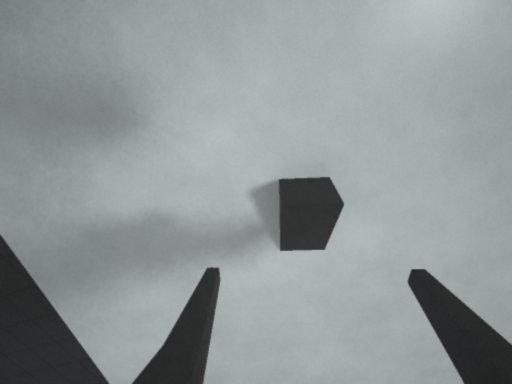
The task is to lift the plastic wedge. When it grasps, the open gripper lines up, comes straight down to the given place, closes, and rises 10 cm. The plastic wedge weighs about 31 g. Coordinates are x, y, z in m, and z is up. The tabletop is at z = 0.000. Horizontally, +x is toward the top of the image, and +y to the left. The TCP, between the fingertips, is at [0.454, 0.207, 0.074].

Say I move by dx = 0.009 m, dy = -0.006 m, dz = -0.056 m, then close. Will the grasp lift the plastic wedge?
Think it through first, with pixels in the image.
Open fingertips: [243, 192] and [377, 192]
Their height above the table: 0.018 m
Way in: clear.
The fingers overlap it by 0.016 m from their tips.
Width at the pads: 0.032 m
Once gripped, the pads press on it head-on.
Weight: about 31 g
Center of mass: [305, 214], 0.019 m horizontally from the middle of where it's gripped
The pads can hold that.
Answer: Yes.
